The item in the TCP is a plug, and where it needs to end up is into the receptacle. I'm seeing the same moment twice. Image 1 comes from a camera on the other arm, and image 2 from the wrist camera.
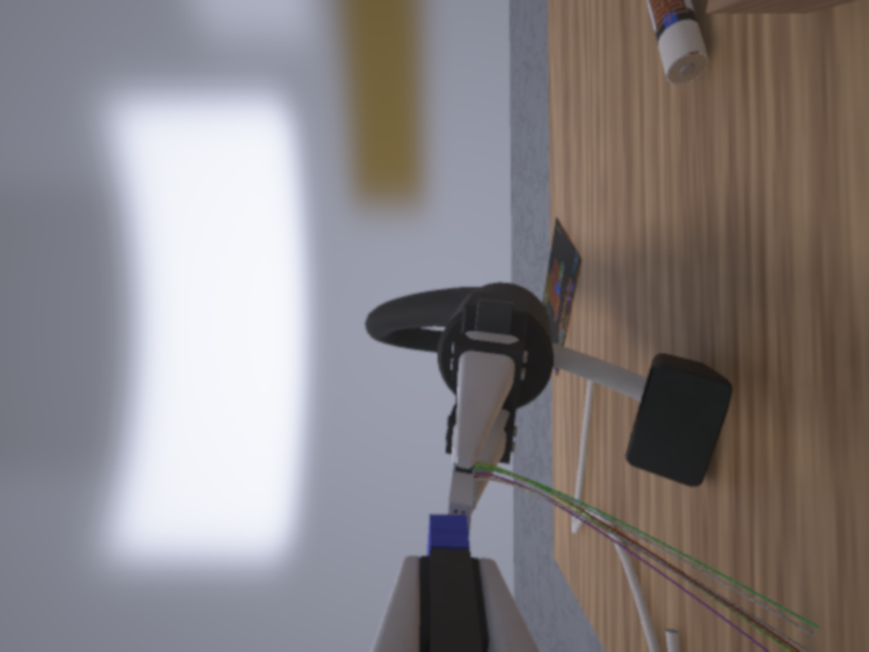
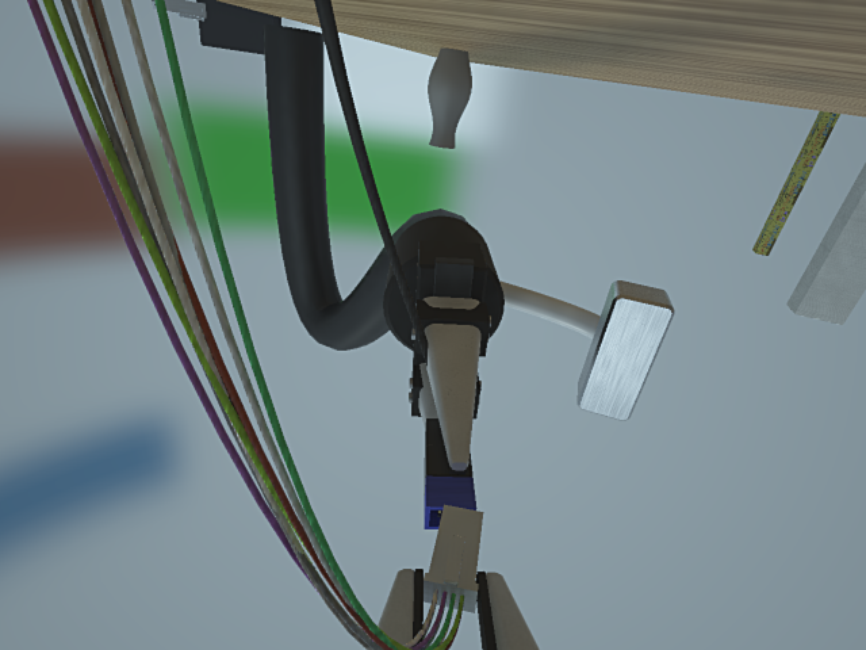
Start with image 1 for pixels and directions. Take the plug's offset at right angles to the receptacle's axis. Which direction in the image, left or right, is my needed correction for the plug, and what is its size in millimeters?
Left, 3.6 mm

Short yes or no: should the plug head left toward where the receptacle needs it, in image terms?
Yes

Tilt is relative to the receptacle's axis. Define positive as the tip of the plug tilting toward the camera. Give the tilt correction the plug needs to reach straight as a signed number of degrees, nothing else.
-13.0

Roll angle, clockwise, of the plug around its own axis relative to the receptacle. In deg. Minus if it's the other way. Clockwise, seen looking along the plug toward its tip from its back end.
-0.8

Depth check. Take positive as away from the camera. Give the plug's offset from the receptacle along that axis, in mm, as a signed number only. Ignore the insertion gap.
-2.8

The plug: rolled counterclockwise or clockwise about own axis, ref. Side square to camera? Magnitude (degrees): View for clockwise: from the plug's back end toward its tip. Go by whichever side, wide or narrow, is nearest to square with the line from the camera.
0.0°

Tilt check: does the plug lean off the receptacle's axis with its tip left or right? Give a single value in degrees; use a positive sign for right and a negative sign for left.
-5.9
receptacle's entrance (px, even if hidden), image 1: (446, 536)
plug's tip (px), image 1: (458, 522)
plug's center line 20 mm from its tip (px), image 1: (461, 488)
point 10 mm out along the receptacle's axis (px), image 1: (444, 510)
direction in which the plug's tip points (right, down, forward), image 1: [-0.10, 0.10, -0.99]
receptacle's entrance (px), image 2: (450, 518)
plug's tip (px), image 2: (462, 516)
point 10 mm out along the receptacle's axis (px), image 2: (451, 551)
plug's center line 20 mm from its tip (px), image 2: (452, 579)
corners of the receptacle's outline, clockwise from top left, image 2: (430, 509), (471, 511), (469, 527), (428, 526)
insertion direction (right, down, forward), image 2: [-0.02, -0.49, 0.87]
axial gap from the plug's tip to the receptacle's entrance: 1.6 mm
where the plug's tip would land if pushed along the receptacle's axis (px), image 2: (462, 511)
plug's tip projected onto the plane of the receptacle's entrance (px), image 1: (458, 526)

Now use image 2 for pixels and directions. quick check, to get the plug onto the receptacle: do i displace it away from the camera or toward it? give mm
away from the camera, 2.7 mm

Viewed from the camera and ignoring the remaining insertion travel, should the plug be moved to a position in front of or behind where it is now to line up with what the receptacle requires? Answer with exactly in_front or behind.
behind
